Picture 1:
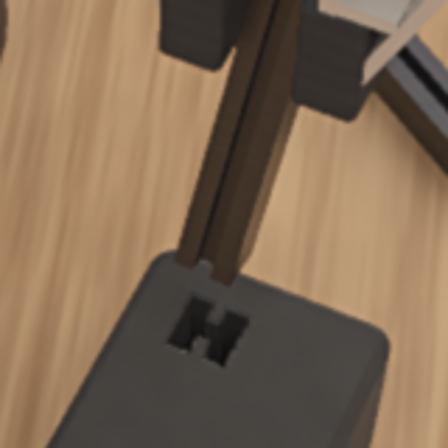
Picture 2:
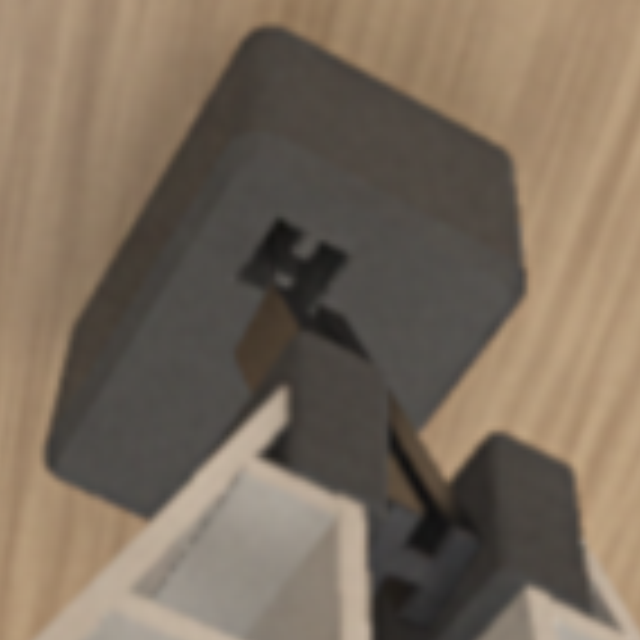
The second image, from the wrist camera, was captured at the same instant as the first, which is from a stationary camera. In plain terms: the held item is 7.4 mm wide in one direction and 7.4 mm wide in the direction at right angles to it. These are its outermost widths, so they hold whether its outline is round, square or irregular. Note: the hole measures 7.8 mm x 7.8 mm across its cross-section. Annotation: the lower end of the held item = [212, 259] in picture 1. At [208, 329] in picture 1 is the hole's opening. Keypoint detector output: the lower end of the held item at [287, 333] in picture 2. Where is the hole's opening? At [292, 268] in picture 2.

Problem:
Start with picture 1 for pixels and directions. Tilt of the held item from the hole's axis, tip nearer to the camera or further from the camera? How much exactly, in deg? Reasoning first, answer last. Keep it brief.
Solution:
Tip at [212, 259]
30 mm back along its center line: [274, 57]
If it were straight, that would be at [223, 103]
The difference has a component of 58.7 px further from the camera
At about 7.09 px/mm, that's 58.7 / 7.09 = 8.3 mm
Its back end leans asin(8.3 / 30) = 16° that way, so its tip points nearer to the camera
Answer: nearer, 16°
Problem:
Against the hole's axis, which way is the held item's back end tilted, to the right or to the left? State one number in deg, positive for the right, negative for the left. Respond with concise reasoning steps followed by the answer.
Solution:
Tip at [212, 259]
30 mm back along its center line: [274, 57]
If it were straight, that would be at [223, 103]
The difference has a component of 48.3 px to the right
At about 9.14 px/mm, that's 48.3 / 9.14 = 5.3 mm
Its back end leans asin(5.3 / 30) = 10° that way, so its tip points to the left
Answer: 10
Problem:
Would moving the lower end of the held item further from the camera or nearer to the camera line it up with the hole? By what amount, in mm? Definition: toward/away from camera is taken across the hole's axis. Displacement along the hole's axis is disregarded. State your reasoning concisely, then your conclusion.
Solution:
Picture 1: tip at [212, 259], hole at [208, 329]
Picture 2: tip at [287, 333], hole at [292, 268]
Let g be the gap along the axis, d the offset away from picture 1's camera, and s the offset to the right in picture 1
s ≈ -0.1 mm
In picture 1 it looks 8.3 mm out along the axis: 0.54 g + 0.84 d = 8.3
In picture 2 it looks 5.7 mm out along the axis: 0.53 g - 0.84 d + 0.07 s = 5.7
Solving: g = 13.1 mm, d = 1.5 mm
Answer: nearer, 1.5 mm
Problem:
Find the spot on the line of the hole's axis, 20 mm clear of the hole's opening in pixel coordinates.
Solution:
[214, 236]
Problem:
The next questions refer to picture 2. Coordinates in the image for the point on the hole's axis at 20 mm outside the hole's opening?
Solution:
[282, 393]
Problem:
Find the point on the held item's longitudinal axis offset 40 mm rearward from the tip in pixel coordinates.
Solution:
[388, 524]
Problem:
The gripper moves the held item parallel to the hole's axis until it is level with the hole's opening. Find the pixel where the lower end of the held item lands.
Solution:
[293, 254]
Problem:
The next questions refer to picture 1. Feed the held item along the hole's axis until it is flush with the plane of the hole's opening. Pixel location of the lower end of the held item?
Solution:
[207, 318]
